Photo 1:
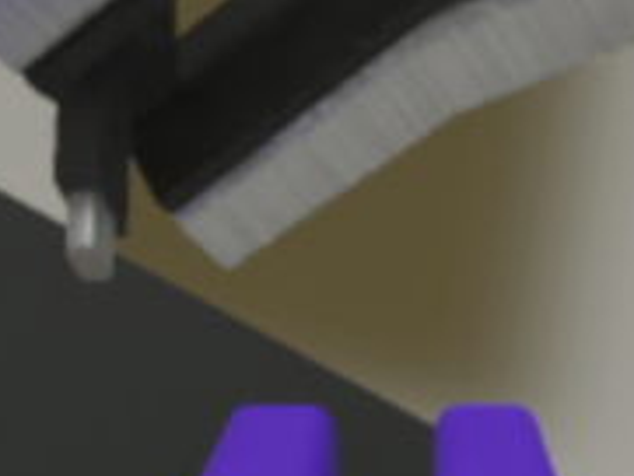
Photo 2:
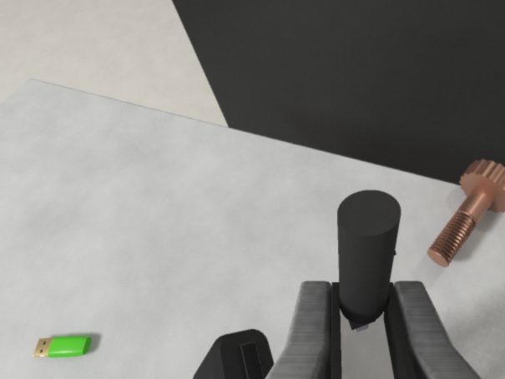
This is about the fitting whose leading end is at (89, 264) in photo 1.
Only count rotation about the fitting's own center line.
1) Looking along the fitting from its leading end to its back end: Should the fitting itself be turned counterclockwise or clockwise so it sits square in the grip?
counterclockwise
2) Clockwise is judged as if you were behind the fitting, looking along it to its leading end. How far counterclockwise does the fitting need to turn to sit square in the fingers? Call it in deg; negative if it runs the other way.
-19
